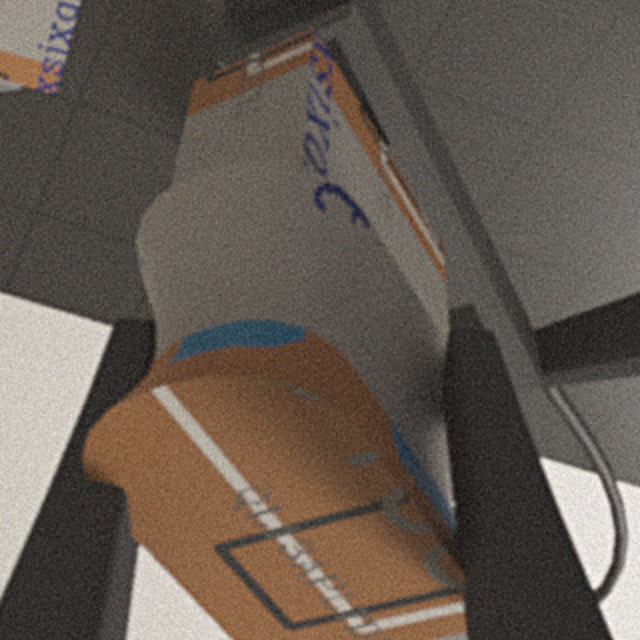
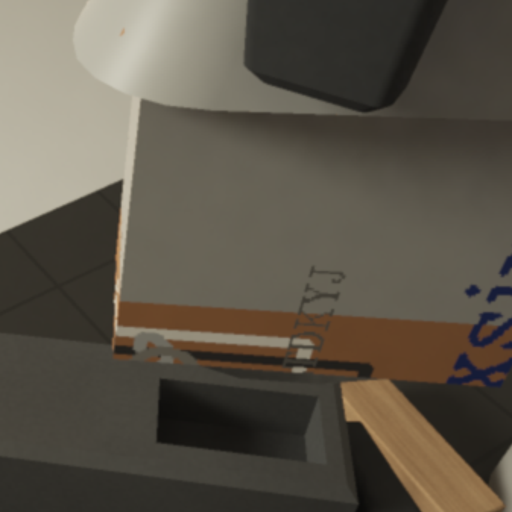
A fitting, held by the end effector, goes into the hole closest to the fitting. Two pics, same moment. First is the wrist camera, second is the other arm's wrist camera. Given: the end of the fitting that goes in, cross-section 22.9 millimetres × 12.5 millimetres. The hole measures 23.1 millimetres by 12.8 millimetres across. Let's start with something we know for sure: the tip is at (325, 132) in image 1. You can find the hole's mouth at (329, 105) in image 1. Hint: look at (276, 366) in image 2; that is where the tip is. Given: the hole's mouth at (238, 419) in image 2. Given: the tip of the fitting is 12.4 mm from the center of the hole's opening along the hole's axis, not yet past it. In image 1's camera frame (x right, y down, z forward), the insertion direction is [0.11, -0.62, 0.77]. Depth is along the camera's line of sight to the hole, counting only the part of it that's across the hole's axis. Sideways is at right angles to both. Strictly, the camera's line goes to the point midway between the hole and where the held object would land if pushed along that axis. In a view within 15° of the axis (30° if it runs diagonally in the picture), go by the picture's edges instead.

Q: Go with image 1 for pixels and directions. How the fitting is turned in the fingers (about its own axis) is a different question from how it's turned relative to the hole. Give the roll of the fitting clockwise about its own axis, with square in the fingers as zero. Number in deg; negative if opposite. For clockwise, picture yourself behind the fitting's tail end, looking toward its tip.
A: -29

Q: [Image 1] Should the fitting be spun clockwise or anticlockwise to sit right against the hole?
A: clockwise

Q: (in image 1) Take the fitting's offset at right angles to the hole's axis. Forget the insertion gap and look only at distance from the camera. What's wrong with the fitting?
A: Too close to the camera.

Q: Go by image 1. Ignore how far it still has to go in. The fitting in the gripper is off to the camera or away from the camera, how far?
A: To the camera, 2.8 mm.
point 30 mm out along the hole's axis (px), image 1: (323, 215)
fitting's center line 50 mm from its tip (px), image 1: (312, 357)
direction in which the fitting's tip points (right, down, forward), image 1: [0.12, -0.63, 0.77]
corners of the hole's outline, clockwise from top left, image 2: (159, 378), (318, 396), (326, 464), (156, 442)
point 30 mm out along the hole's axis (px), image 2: (282, 258)
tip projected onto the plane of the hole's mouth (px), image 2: (258, 426)
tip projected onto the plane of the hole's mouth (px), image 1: (327, 91)
